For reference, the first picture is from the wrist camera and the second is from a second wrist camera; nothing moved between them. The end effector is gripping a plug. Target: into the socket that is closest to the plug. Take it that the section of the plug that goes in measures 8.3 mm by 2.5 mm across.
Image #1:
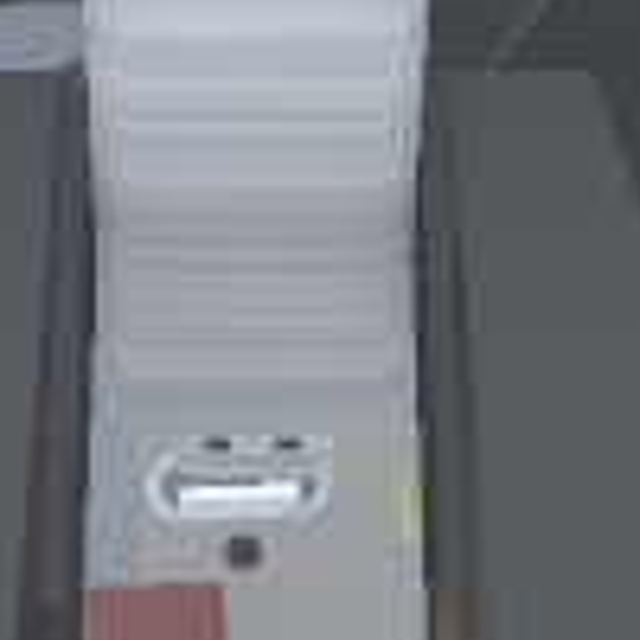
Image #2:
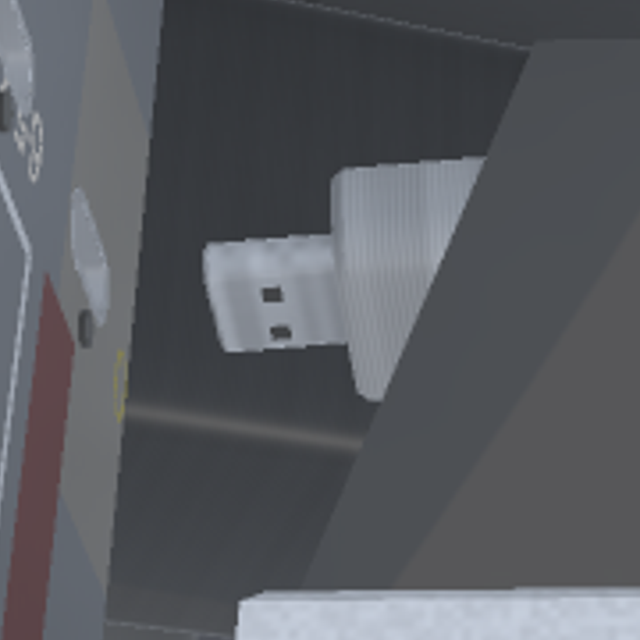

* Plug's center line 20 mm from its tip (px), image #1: (254, 225)
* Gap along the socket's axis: 7 mm
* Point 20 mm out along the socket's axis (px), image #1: (238, 279)
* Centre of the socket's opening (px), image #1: (239, 484)
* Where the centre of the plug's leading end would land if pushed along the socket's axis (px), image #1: (252, 524)
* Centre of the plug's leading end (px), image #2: (213, 299)
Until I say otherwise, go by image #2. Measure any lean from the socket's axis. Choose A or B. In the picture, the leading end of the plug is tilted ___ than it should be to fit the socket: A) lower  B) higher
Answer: A
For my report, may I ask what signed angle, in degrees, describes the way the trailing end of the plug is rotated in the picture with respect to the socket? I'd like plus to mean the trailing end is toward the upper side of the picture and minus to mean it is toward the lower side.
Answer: +3°
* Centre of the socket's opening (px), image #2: (89, 257)
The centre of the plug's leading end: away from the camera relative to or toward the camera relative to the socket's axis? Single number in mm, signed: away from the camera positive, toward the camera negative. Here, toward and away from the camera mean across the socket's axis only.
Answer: -1
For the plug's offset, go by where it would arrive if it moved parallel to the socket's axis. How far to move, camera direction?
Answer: 1 mm away from the camera.
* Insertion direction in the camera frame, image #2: [-1.00, 0.04, -0.01]
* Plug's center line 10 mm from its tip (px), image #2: (402, 283)
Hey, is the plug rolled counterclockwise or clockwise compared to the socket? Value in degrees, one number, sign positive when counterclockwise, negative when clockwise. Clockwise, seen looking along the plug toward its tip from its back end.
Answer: -3
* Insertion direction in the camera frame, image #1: [0.00, 0.68, 0.74]
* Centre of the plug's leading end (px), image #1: (252, 460)
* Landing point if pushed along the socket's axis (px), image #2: (87, 304)
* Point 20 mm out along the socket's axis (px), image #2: (464, 242)
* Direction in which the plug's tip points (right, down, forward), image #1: [0.00, 0.72, 0.70]
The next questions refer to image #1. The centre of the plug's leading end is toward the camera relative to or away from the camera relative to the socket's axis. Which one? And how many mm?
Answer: 3 mm toward
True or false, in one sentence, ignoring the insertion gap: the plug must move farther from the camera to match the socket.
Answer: True, it must move farther from the camera.
